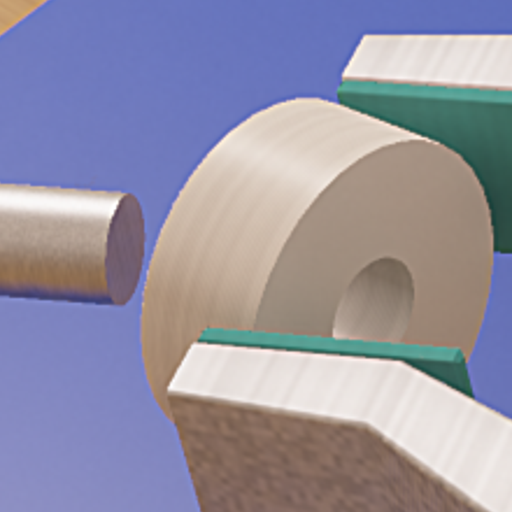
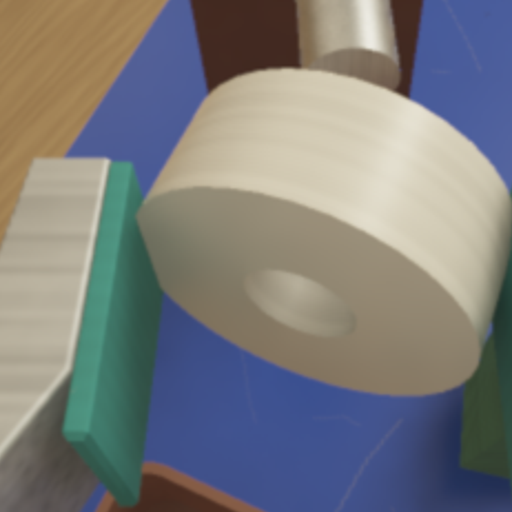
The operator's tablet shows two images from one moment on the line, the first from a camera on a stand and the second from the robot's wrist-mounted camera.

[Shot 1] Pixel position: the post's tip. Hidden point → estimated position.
[125, 249]

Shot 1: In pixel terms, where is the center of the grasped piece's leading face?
[265, 270]

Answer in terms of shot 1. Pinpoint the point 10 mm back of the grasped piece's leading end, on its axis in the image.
[349, 304]

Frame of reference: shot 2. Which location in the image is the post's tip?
[351, 81]

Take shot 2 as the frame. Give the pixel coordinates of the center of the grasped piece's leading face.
[349, 192]

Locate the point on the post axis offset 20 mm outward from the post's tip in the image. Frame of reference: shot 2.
[369, 250]

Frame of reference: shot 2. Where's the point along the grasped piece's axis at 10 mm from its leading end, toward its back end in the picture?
[311, 278]

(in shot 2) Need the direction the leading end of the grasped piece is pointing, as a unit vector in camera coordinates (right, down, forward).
[0.35, -0.79, 0.50]

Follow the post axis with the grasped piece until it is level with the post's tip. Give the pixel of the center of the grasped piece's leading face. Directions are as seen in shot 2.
[338, 81]

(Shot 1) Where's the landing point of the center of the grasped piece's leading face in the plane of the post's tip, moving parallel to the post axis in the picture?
[120, 259]

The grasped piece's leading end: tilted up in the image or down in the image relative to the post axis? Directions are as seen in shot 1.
Up

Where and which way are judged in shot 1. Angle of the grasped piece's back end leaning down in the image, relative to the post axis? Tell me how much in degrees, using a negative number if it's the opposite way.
14.1

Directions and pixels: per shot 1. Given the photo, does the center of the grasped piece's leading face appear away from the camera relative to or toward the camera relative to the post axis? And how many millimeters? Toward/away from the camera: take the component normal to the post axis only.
1.1 mm toward

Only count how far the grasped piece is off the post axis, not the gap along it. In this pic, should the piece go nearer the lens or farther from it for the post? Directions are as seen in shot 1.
Farther

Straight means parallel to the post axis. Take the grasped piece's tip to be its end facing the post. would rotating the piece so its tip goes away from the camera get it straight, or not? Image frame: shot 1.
no

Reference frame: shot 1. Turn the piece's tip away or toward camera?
toward

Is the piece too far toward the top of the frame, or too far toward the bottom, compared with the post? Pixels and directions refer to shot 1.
Too far toward the bottom
